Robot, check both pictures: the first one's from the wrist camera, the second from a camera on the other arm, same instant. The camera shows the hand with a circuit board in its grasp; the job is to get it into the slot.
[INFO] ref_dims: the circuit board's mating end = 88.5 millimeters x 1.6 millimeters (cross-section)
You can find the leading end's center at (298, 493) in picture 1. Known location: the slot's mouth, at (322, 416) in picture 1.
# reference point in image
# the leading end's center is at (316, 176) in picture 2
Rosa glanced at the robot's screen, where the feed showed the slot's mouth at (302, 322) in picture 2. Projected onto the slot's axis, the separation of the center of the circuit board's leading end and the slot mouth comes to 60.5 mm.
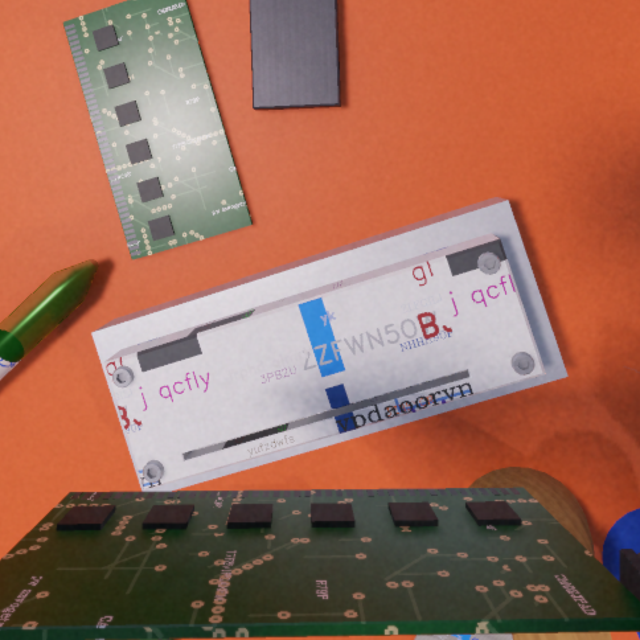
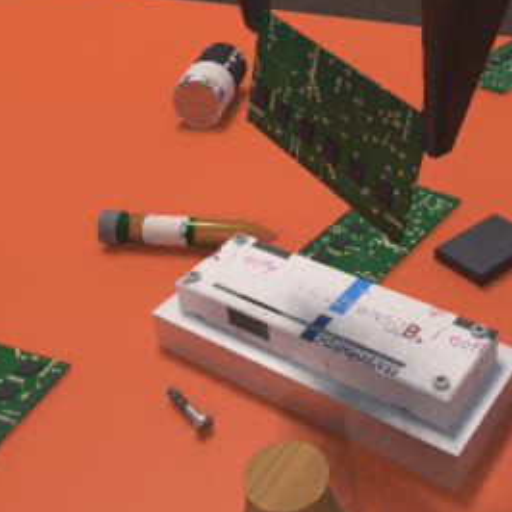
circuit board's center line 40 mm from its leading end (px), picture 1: (298, 606)
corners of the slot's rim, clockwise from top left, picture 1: (186, 452), (462, 371), (465, 378), (189, 459)
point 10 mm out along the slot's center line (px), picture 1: (320, 431)
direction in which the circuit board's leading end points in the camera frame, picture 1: [-0.02, 0.17, 0.99]
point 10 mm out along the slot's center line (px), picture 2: (301, 301)
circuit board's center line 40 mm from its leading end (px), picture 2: (335, 72)
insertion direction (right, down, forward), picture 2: [0.03, 0.86, 0.51]
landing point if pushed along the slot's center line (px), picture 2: (325, 310)
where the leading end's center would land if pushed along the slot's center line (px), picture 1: (323, 381)
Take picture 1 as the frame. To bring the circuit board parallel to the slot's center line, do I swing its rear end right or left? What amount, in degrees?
left, 5°
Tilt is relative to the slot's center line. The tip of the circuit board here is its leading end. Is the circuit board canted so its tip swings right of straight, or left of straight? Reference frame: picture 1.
Left
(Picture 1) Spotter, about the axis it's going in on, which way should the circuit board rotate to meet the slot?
Counterclockwise
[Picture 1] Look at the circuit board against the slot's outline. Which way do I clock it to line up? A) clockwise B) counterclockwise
B
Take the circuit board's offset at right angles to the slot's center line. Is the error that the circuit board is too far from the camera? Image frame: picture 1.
No
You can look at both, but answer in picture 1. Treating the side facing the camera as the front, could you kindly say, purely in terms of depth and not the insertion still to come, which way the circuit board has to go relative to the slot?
Toward the back
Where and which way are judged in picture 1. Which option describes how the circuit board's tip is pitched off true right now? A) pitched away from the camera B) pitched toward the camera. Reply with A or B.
A
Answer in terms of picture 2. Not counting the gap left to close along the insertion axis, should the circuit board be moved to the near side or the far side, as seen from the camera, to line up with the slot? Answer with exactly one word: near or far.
near
